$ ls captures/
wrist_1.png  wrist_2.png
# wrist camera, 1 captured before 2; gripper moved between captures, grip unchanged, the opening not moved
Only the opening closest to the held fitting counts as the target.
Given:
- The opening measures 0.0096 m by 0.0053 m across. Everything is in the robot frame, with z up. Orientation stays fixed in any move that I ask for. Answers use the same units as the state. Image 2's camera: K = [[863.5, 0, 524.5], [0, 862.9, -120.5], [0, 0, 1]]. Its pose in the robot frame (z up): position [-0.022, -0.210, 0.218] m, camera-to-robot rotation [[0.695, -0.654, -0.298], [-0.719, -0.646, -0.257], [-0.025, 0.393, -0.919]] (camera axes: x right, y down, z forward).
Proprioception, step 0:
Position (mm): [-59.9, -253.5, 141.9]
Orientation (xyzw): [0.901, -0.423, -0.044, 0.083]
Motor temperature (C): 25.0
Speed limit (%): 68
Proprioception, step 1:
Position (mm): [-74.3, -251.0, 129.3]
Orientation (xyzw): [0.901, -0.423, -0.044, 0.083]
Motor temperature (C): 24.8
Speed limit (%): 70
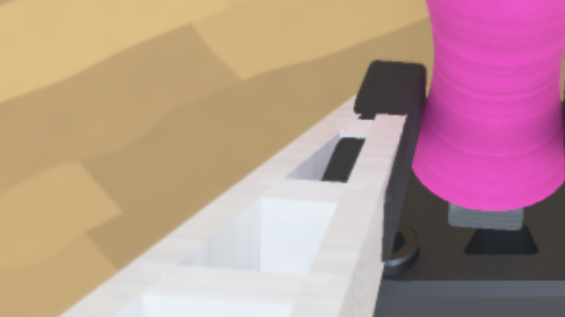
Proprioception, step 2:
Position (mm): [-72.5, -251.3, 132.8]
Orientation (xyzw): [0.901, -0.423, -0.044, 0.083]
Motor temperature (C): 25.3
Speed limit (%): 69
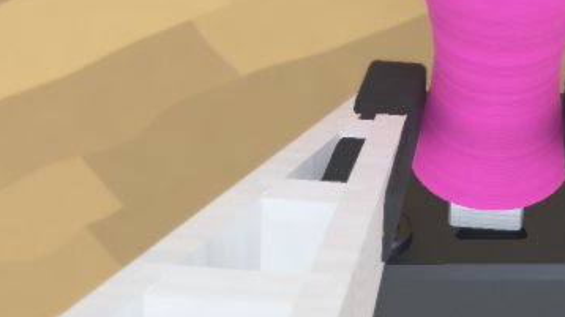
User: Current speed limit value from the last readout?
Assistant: 69%
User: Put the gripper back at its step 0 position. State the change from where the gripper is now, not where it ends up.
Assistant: [12.6, -2.2, 9.1]
